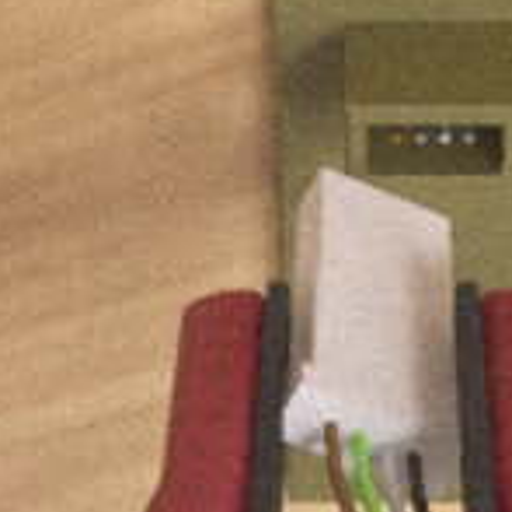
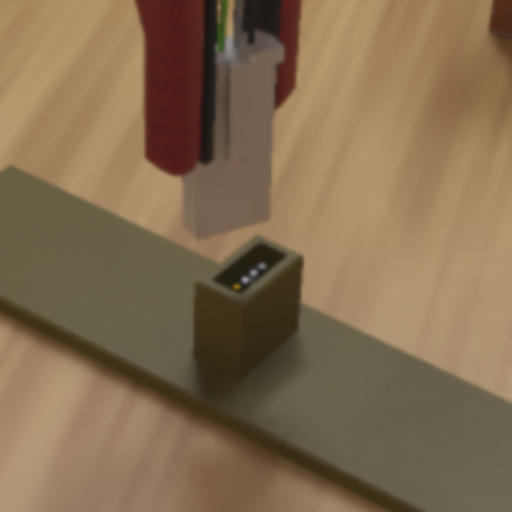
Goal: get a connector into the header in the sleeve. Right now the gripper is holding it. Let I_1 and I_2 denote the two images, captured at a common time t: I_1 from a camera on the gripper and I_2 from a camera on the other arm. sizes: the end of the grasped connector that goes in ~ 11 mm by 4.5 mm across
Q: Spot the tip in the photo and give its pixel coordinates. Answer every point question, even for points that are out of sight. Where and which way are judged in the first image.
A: [374, 212]

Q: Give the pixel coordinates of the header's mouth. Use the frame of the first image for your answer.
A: [433, 149]

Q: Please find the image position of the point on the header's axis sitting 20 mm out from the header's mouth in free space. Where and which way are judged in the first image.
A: [441, 308]

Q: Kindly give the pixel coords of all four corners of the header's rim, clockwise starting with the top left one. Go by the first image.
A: [363, 123], [505, 123], [503, 174], [363, 174]

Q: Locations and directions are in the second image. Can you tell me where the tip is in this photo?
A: [226, 223]

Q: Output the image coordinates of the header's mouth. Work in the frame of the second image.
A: [250, 267]

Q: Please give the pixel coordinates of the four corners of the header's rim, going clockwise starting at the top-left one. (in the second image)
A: [210, 280], [259, 241], [289, 254], [240, 294]

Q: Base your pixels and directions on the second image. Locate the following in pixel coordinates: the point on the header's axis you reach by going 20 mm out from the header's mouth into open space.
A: [256, 141]

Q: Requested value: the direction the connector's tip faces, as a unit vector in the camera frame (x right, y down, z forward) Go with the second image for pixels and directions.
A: [-0.06, 0.69, 0.72]

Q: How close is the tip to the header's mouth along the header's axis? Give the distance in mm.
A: 10 mm

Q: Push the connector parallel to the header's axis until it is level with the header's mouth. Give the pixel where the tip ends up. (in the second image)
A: [224, 281]

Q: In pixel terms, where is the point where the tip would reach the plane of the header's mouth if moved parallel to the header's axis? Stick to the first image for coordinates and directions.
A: [374, 140]

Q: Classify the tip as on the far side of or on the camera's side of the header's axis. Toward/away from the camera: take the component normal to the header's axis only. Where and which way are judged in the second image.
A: camera's side

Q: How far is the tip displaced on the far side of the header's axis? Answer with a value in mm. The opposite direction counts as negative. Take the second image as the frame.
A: -4

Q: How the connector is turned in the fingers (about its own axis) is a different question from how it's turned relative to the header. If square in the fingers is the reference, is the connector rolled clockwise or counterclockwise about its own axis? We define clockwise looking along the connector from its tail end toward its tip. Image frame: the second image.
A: clockwise

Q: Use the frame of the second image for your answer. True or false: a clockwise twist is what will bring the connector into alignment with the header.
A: False

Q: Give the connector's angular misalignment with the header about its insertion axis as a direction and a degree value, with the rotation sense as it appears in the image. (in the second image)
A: clockwise 26.5 deg
